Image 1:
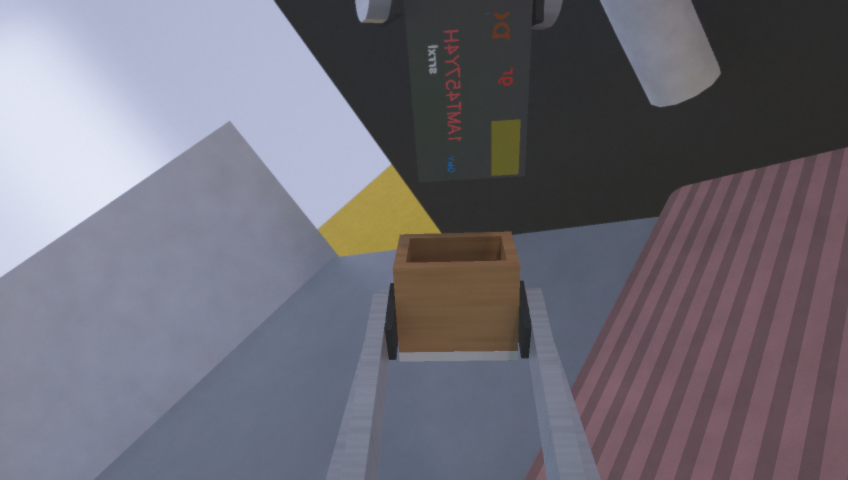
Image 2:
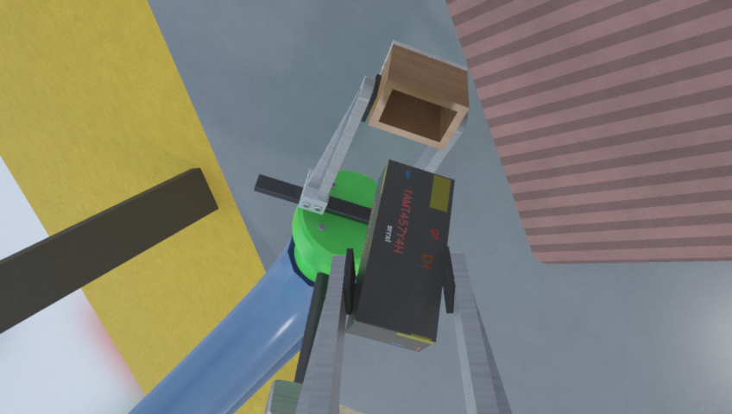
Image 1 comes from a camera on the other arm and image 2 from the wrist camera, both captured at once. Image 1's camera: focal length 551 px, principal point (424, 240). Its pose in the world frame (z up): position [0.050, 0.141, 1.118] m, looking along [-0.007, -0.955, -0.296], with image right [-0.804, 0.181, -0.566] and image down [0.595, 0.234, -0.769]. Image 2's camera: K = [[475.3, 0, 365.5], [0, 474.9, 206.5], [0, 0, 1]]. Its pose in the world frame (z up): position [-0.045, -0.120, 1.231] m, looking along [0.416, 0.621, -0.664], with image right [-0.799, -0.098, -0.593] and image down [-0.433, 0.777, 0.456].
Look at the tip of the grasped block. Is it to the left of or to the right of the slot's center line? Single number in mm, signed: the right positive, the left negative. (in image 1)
4.5
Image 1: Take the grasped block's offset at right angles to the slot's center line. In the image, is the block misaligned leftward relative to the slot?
No
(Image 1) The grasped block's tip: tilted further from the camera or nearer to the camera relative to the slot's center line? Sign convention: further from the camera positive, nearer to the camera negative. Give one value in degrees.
12.2
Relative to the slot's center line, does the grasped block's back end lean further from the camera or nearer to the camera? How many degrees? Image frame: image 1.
Nearer, 12.2 degrees
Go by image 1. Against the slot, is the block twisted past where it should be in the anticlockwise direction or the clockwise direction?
anticlockwise
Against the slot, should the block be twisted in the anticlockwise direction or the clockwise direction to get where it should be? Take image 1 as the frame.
clockwise
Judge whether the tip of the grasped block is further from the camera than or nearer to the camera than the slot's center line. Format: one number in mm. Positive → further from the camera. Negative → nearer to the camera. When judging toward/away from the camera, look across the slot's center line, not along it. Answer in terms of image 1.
-9.2
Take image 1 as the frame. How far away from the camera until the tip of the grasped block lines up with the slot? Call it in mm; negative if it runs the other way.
9.2
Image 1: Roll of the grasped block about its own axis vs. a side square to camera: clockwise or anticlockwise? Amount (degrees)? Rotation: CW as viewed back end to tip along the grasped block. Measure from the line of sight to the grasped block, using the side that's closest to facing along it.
Anticlockwise, 3.6 degrees
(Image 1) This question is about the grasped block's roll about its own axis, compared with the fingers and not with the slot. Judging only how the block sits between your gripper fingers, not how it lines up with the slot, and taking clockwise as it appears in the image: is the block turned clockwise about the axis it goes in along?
Yes
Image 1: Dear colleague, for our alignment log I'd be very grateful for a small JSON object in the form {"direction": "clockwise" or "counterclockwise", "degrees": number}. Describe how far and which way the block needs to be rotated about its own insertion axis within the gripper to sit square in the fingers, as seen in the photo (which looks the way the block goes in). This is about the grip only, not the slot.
{"direction": "counterclockwise", "degrees": 18.3}
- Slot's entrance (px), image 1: (455, 248)
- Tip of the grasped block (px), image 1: (469, 165)
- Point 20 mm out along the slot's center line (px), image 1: (454, 188)
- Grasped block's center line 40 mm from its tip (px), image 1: (466, 14)
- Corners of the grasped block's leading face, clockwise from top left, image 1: (418, 154), (516, 148), (524, 176), (418, 183)
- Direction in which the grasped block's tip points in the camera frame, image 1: [0.07, 0.81, 0.58]
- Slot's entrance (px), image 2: (417, 116)
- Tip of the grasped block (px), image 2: (415, 179)
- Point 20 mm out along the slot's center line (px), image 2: (415, 145)
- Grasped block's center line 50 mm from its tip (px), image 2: (396, 291)
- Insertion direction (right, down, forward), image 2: [0.11, -0.73, 0.68]
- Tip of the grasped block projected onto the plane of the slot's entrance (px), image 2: (418, 135)
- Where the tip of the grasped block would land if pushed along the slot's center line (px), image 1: (470, 261)
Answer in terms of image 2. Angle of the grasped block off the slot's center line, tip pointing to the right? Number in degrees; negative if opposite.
4.8
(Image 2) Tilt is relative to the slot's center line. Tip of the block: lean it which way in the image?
Left
